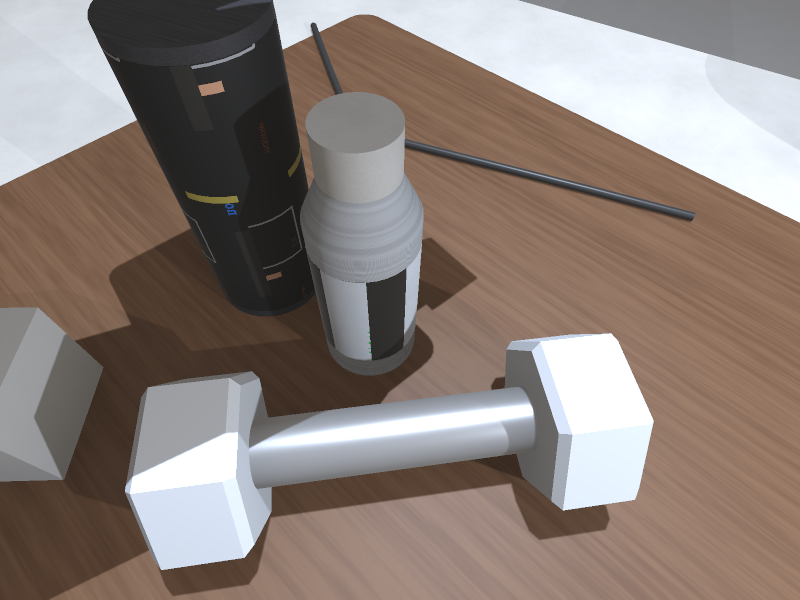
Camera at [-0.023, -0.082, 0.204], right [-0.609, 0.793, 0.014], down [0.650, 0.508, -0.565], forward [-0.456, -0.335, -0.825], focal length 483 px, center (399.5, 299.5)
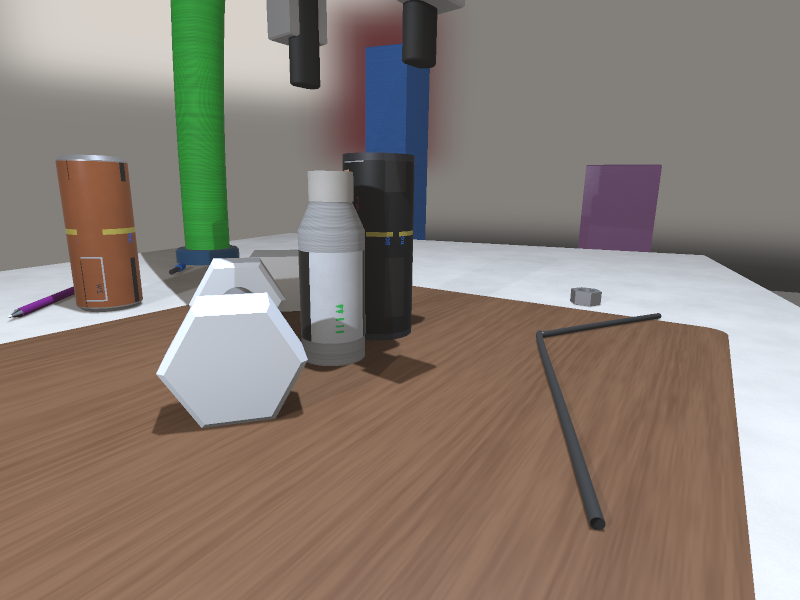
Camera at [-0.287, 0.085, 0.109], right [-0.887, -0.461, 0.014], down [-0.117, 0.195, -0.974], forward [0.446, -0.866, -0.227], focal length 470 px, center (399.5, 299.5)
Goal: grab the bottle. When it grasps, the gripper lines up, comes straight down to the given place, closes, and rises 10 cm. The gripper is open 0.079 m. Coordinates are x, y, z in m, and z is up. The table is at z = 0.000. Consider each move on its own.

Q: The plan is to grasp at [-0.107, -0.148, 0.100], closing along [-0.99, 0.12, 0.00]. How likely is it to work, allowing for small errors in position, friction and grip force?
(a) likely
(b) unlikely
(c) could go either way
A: a

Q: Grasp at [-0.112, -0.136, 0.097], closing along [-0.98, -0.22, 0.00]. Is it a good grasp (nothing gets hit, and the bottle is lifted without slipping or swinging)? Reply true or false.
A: false

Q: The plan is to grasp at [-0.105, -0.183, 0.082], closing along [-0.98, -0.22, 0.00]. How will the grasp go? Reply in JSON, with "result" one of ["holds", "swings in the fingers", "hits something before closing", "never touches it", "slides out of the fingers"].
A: {"result": "slides out of the fingers"}

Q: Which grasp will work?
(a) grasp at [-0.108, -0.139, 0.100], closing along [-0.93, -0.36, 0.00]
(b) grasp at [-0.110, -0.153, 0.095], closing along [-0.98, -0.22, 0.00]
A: (b)

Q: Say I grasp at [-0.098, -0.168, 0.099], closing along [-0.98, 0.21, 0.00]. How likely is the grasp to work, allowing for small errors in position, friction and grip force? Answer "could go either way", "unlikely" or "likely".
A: likely
